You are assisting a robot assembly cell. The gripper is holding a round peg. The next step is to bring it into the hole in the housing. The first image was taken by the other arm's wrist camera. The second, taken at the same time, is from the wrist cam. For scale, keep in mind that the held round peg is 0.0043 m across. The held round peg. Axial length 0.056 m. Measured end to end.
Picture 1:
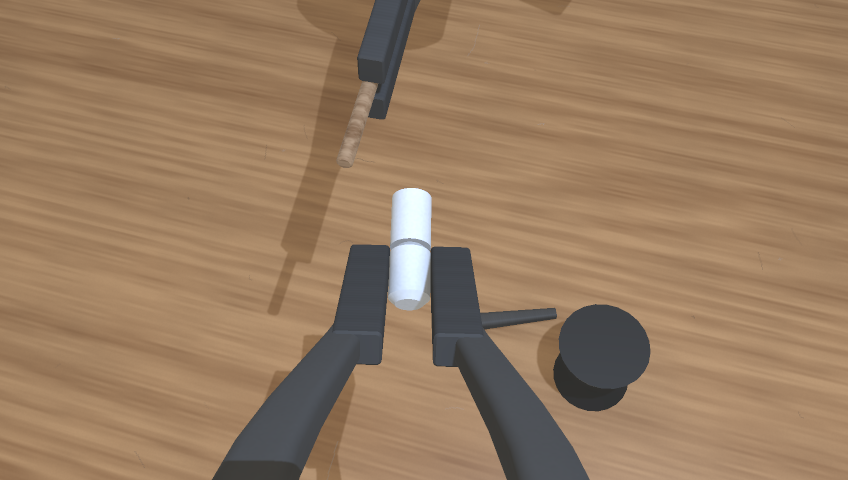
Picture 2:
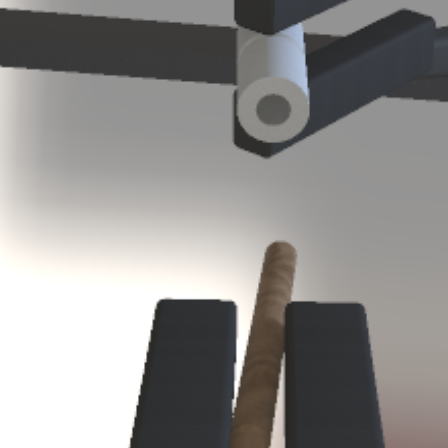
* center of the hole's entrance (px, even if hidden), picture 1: [411, 198]
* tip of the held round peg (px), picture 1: [344, 163]
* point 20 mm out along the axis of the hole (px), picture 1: [413, 133]
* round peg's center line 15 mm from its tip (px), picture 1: [358, 120]
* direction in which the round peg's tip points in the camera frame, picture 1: [-0.19, 0.81, -0.55]
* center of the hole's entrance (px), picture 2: [273, 110]
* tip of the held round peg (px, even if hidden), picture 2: [281, 254]
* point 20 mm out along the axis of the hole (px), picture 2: [276, 179]
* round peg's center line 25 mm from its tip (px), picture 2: [268, 326]
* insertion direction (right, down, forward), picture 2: [-0.05, -0.50, 0.86]
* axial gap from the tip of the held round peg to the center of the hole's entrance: 8.9 mm
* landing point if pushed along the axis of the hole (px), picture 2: [279, 222]
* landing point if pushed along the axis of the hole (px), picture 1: [341, 193]
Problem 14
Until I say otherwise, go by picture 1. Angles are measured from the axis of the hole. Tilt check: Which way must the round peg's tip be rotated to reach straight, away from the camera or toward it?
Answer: The tip must be rotated 4.3° away from the camera.
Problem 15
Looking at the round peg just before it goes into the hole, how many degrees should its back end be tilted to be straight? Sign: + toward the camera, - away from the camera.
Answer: +4.3°
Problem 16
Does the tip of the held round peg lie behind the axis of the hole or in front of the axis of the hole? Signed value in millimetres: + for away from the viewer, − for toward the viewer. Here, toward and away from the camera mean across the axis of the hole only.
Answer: -0.3
